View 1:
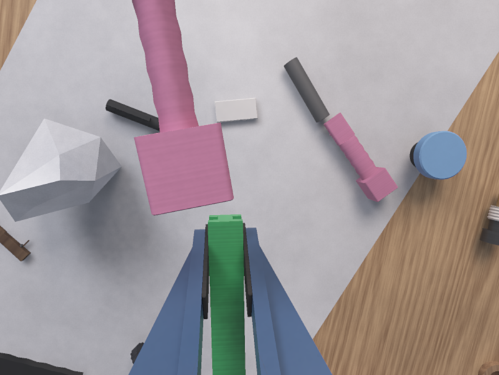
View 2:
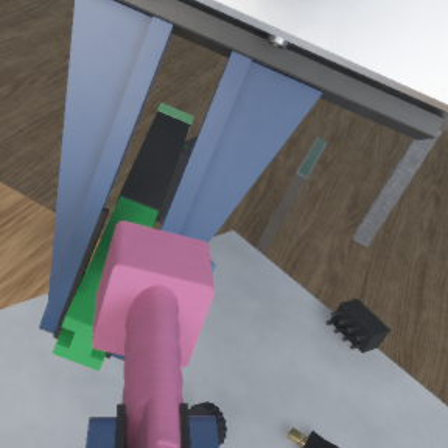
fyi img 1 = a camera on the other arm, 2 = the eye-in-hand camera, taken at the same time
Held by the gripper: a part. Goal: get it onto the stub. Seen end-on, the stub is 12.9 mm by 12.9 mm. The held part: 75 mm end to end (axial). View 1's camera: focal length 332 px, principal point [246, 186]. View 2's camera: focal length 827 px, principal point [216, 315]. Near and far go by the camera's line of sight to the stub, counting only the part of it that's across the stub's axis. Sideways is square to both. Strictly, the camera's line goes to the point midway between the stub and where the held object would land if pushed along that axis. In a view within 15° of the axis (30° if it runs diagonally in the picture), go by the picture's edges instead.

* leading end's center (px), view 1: [193, 199]
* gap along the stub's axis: 13.1 mm
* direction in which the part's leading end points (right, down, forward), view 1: [0.16, 0.97, 0.20]
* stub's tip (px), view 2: [82, 344]
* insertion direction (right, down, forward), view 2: [0.11, -0.56, 0.82]
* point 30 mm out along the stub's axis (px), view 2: [50, 422]
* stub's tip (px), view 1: [225, 217]
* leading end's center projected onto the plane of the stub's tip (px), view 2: [161, 241]
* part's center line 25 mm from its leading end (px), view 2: [152, 335]
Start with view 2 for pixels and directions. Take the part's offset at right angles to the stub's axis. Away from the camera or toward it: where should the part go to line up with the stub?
Away from it
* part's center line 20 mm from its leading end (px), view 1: [179, 125]
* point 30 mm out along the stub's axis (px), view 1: [223, 139]
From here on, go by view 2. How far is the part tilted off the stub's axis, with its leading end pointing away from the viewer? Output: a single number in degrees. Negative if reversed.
5
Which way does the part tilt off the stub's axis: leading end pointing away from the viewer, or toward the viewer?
away
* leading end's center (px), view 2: [151, 271]
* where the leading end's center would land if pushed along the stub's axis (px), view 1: [195, 246]
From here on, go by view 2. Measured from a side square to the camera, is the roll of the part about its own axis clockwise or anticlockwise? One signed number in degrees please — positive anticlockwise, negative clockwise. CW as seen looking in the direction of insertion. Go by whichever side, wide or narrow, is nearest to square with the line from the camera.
-16
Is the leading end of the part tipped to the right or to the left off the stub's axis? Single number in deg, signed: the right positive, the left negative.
-9
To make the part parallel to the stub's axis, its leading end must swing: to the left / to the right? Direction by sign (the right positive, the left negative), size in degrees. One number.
9
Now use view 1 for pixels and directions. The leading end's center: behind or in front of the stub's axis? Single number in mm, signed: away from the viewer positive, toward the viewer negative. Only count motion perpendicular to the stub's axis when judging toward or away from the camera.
-36.5
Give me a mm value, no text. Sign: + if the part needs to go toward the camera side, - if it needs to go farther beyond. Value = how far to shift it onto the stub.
-36.5
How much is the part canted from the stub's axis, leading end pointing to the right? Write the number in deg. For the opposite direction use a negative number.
9
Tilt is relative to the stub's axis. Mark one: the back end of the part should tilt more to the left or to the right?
right
